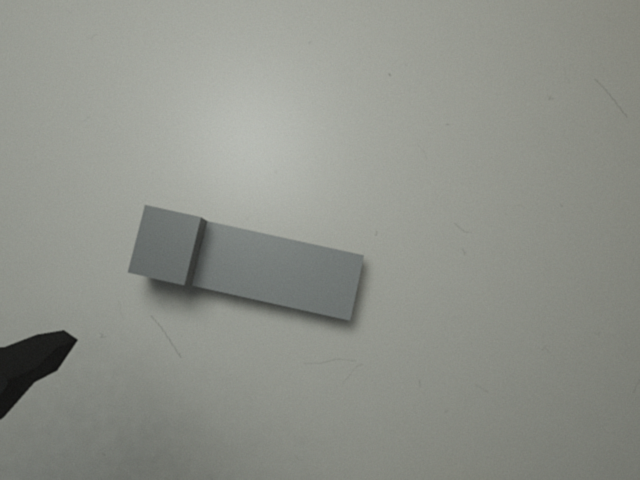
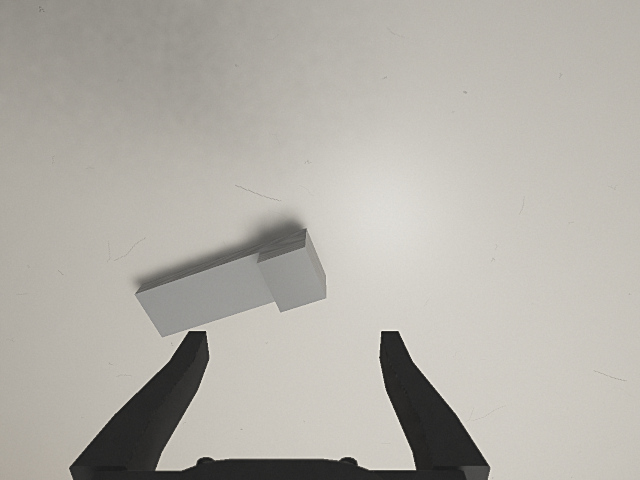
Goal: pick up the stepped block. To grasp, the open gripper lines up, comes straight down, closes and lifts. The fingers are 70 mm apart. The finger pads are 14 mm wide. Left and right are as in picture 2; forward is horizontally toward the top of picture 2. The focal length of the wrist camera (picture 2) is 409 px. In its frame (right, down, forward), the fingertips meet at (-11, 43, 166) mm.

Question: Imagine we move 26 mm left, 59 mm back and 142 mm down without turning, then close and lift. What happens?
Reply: A finger hits the stepped block on the way in.
